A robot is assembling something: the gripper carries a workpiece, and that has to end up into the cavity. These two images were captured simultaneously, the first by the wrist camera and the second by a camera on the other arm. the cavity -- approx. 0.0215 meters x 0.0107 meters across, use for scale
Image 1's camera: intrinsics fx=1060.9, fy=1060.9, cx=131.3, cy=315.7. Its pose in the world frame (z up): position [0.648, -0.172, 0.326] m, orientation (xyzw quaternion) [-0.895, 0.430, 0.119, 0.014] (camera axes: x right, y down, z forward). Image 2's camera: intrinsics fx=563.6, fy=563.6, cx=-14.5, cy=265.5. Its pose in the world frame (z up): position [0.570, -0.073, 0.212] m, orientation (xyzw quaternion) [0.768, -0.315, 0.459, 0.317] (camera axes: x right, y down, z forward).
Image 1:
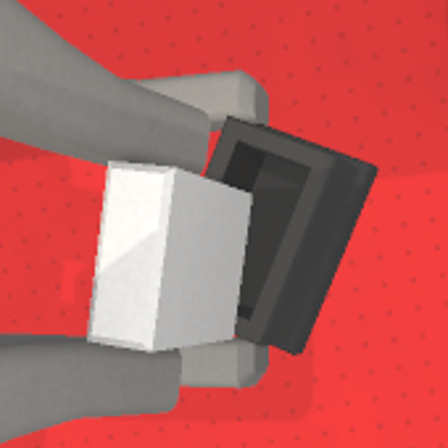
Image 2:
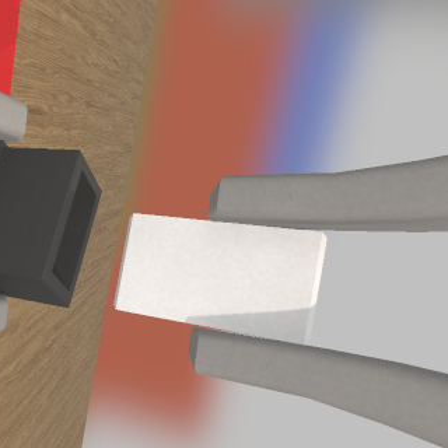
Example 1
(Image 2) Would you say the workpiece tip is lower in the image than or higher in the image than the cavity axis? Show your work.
Tip at (125, 263), cavity at (75, 231)
Gap along the axis ≈ 10.8 mm
Pushed straight in, it lands at (71, 255)
Its miss has a component of 24.4 px down in the image
Scale that way ≈ 5.12 px/mm
Offset = 24.4 / 5.12 = 4.8 mm
Answer: Lower

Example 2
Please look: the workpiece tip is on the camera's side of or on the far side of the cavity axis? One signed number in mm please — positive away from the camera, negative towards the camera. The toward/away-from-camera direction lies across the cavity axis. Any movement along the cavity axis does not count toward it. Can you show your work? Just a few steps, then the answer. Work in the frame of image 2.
Image 2: tip at (125, 263), cavity at (75, 231)
Image 1: tip at (217, 263), cavity at (243, 230)
Let g be the gap along the axis, d the offset away from image 2's camera, and s the offset downward in image 2
s ≈ 4.8 mm
In image 2 it looks 9.8 mm out along the axis: 0.93 g + 0.37 d - 0.01 s = 9.8
In image 1 it looks 2.1 mm out along the axis: 0.26 g - 0.94 d - 0.23 s = 2.1
Solving: g = 10.8 mm, d = -0.4 mm
Answer: -0.4

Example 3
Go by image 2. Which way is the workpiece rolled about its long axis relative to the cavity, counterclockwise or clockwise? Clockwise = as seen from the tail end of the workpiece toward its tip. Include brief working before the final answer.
Across its tip, its midline runs from (117, 305) to (133, 220)
Matched to the cavity, that would run from (114, 303) to (135, 224)
So it's rolled about 15° counterclockwise
Answer: Counterclockwise

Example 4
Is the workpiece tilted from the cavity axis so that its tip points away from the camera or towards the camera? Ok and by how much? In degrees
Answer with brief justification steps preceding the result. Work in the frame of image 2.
If it were straight, the workpiece would be seen about 74° from end-on
It's seen about 74° from end-on
Its tail end leans 74 - 74 = 0°
Answer: 0°
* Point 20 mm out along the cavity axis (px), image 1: (199, 219)
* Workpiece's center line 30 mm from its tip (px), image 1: (131, 255)
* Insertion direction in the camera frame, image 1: [0.35, -0.01, 0.94]
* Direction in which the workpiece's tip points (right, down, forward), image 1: [0.35, -0.02, 0.94]
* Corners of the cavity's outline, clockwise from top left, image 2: (82, 169), (96, 195), (69, 291), (51, 271)
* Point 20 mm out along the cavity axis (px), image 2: (180, 243)
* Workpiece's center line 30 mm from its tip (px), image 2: (309, 289)
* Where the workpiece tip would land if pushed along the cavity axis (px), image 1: (240, 266)
